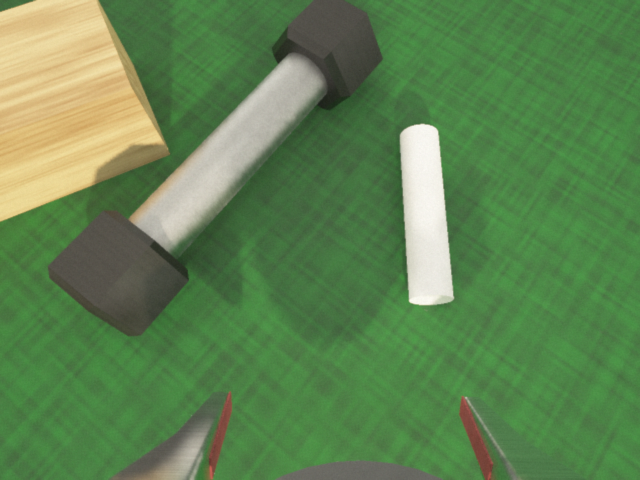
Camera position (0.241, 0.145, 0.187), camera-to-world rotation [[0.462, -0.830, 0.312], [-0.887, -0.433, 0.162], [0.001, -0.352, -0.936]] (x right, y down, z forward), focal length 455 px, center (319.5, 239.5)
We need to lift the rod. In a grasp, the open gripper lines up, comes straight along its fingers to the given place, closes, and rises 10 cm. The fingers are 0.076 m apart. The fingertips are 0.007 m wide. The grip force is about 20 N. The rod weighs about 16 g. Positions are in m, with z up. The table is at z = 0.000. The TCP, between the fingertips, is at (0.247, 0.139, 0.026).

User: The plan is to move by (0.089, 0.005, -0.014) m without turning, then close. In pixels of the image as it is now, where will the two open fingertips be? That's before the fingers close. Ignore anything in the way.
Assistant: (337, 199) and (517, 202)

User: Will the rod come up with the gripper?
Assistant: Yes
